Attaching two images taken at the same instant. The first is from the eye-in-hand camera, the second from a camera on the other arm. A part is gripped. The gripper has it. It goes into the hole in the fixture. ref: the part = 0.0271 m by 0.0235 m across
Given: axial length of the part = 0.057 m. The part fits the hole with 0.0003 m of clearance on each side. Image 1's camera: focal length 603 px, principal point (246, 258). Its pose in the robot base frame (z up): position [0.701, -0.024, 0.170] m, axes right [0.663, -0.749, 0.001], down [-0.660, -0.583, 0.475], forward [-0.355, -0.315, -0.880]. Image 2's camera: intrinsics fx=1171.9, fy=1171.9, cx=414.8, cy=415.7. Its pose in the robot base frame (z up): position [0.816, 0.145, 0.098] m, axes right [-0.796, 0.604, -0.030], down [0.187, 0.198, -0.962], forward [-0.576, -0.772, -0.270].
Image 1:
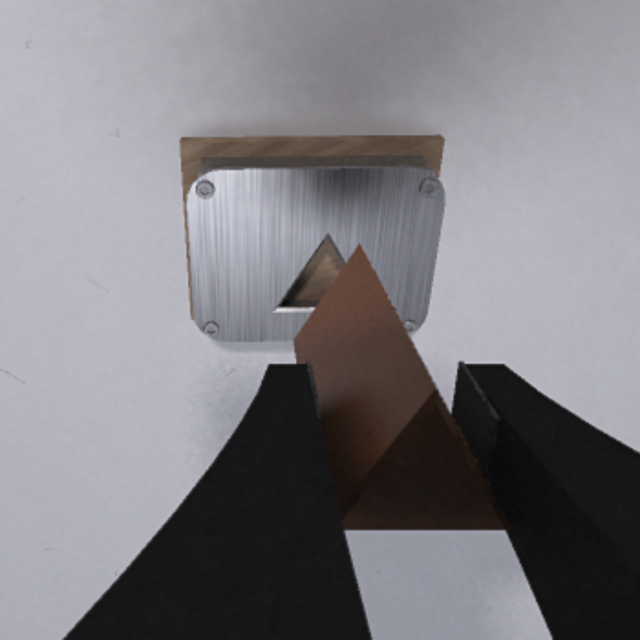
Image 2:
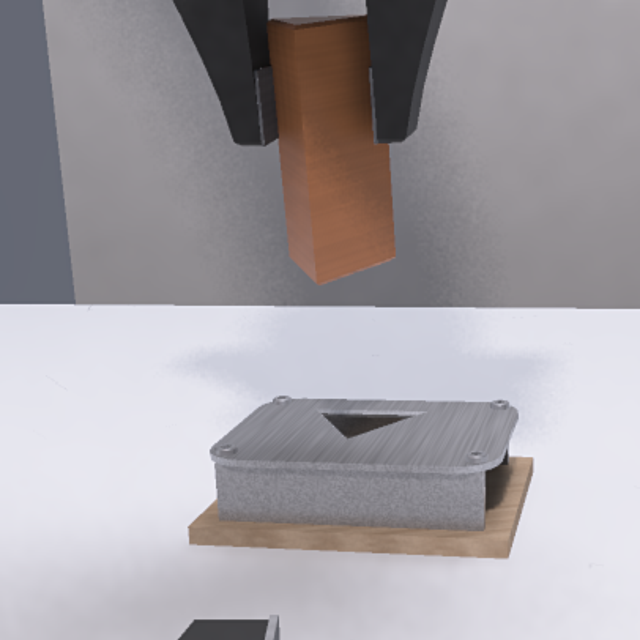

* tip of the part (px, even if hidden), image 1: (354, 307)
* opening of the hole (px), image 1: (324, 286)
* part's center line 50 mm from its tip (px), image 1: (411, 455)
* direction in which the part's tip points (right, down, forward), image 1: [0.00, -0.36, 0.93]
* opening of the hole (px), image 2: (363, 419)
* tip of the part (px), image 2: (334, 268)
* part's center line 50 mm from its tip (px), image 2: (316, 53)
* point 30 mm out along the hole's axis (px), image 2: (358, 308)
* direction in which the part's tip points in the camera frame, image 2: [0.05, 0.92, 0.39]
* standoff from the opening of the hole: 43.6 mm
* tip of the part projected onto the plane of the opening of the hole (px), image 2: (342, 441)
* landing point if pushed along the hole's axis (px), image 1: (330, 224)

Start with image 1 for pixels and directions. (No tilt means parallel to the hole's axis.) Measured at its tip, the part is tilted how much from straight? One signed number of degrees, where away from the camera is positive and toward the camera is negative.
+7°

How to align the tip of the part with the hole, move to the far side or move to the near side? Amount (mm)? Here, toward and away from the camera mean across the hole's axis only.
far side, 19.8 mm

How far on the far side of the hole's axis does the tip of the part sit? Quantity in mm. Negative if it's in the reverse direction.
-19.8

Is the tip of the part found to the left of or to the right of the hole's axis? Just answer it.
right

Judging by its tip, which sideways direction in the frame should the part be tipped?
Right

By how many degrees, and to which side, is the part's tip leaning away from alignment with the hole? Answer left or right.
2 degrees, left

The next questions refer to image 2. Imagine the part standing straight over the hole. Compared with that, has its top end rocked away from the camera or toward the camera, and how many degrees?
Toward the camera, 7 degrees.

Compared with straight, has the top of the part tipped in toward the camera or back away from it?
It has tipped 7 degrees in toward the camera.
